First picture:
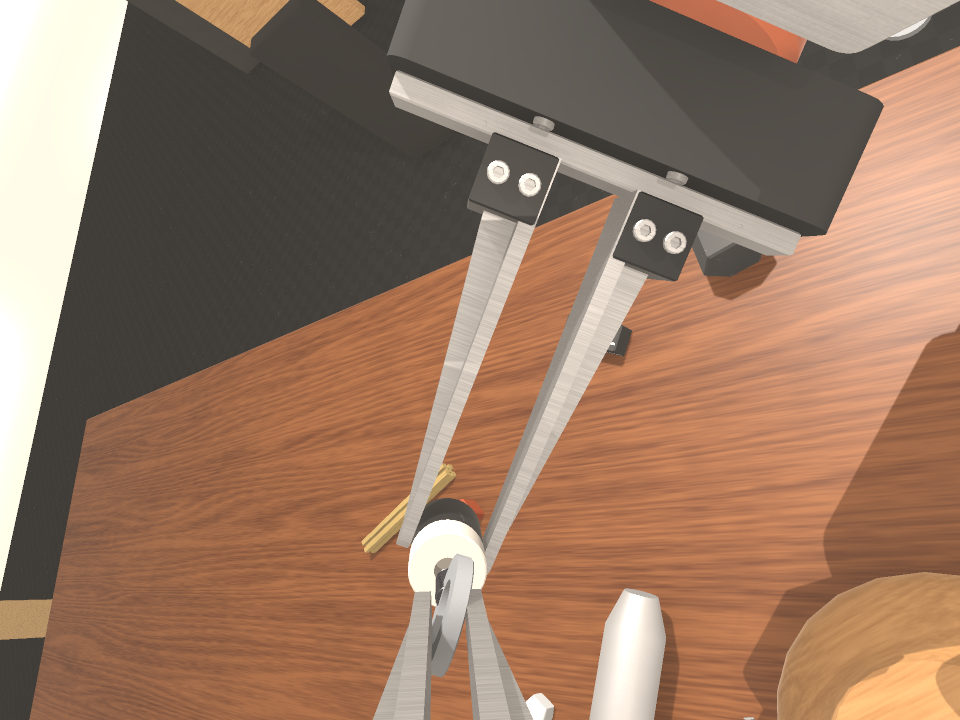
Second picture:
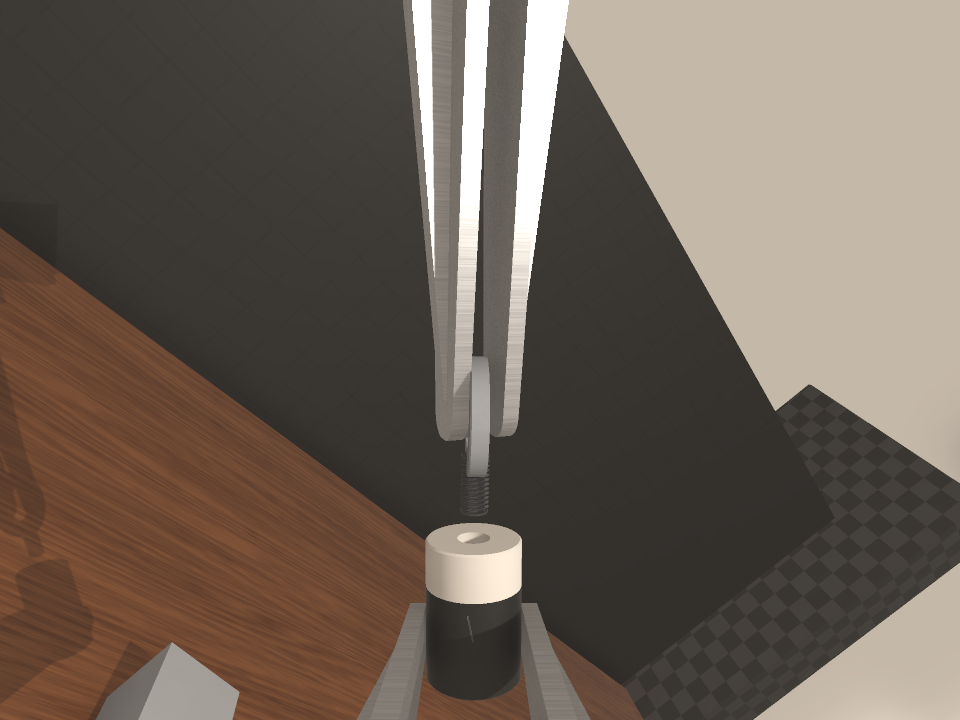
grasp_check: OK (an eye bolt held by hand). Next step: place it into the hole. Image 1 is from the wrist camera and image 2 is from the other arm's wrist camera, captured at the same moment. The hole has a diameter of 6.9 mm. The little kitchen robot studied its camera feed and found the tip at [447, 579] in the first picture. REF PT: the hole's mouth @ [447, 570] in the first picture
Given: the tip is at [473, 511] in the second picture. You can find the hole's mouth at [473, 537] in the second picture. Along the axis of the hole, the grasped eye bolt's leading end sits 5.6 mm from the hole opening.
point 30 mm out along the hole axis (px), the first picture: [449, 631]

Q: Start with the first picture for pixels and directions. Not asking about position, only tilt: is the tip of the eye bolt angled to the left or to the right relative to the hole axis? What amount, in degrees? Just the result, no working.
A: 0°
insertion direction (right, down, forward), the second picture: [0.00, 1.00, 0.07]
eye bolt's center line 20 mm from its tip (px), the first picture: [448, 613]
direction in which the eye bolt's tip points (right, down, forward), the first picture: [-0.05, -0.02, 1.00]
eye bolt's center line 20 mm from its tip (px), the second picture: [476, 416]

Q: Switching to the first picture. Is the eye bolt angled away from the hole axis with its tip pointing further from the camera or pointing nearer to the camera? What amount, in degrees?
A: 4° further

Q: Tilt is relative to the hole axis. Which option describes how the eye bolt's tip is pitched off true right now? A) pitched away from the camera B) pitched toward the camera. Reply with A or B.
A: A
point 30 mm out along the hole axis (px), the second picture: [473, 393]
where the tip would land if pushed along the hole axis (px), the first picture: [447, 570]
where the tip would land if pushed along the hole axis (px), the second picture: [473, 538]
